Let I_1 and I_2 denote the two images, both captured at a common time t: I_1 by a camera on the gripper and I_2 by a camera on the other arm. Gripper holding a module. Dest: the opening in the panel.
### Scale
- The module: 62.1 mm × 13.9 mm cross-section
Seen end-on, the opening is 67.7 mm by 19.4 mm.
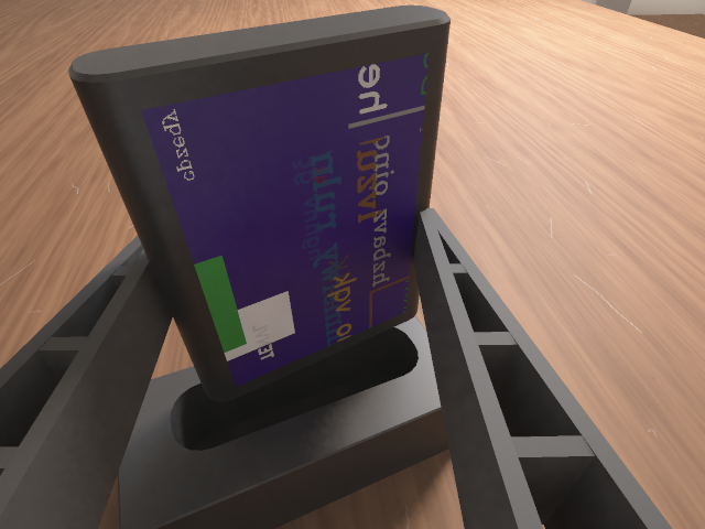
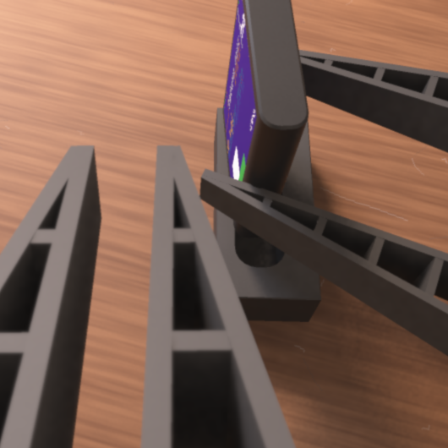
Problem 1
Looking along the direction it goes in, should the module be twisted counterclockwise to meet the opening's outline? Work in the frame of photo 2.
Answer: No.
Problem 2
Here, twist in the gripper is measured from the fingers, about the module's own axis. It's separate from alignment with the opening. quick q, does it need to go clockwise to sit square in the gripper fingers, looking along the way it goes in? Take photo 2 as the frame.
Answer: yes
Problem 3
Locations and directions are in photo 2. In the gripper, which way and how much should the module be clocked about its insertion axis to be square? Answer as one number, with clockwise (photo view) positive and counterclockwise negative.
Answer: 27°
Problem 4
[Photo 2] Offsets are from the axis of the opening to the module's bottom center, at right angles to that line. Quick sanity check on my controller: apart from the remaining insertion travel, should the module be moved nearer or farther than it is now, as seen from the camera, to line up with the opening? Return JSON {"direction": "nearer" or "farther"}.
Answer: {"direction": "nearer"}
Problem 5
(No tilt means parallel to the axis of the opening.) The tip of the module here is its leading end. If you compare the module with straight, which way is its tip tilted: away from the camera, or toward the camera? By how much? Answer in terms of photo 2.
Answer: Away from the camera, 2 degrees
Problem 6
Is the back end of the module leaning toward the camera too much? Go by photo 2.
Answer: Yes
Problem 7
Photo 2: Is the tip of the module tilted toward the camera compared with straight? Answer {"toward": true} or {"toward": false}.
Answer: {"toward": false}
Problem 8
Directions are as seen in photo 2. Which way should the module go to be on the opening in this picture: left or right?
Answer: right
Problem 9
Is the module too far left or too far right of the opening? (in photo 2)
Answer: left
